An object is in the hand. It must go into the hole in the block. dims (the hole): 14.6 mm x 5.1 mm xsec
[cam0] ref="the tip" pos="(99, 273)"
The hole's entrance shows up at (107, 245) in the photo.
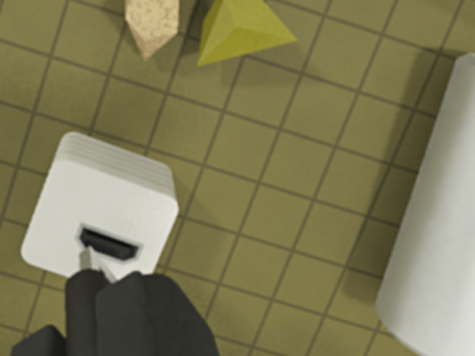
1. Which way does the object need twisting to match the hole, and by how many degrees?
Counterclockwise, 36°
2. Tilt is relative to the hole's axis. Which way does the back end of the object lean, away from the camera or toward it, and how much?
Away from the camera, 7 degrees.
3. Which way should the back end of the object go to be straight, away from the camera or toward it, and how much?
Toward the camera, 7 degrees.
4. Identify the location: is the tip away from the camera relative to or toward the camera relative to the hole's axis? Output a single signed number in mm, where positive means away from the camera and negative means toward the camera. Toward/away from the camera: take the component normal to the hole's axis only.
-4.6
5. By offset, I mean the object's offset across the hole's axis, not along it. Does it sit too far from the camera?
No.
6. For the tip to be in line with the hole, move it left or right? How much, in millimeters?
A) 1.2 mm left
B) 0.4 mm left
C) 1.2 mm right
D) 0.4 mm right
C
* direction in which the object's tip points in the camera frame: [-0.12, -0.32, 0.94]
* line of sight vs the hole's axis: 28°
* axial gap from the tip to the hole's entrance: 20.5 mm
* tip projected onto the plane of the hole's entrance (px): (104, 227)
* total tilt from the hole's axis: 10°
